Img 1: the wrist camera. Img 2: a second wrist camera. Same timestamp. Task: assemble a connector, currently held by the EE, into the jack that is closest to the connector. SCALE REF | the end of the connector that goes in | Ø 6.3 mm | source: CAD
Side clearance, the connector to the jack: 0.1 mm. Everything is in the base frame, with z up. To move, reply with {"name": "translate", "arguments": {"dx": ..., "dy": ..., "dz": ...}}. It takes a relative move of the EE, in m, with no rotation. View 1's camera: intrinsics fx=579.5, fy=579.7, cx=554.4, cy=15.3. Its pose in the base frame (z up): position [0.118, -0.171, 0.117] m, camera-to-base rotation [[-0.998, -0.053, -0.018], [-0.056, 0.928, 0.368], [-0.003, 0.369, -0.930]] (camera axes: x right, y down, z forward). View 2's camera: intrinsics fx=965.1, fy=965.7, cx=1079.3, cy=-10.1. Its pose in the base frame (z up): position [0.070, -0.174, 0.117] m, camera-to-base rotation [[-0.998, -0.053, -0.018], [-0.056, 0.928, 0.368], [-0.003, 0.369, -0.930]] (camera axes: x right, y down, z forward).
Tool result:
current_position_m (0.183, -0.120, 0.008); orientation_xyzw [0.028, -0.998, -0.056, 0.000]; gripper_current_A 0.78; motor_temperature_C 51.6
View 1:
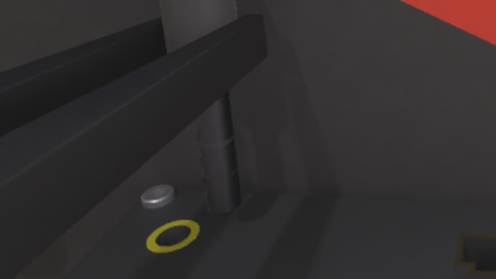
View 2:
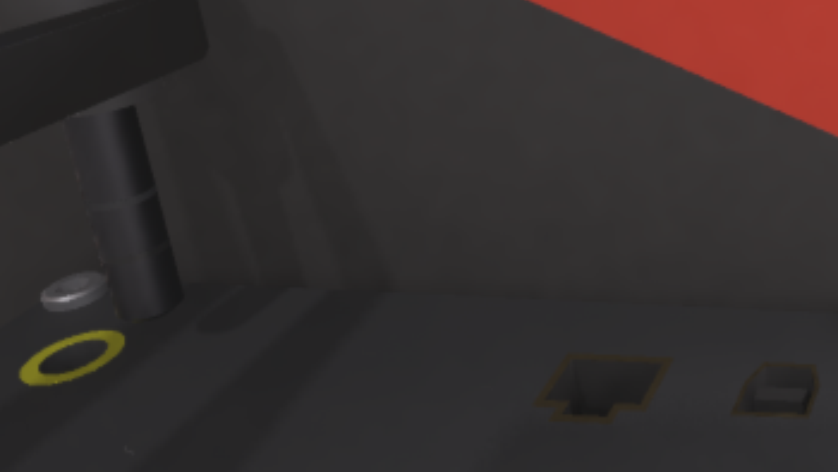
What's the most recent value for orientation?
[0.028, -0.998, -0.056, 0.000]
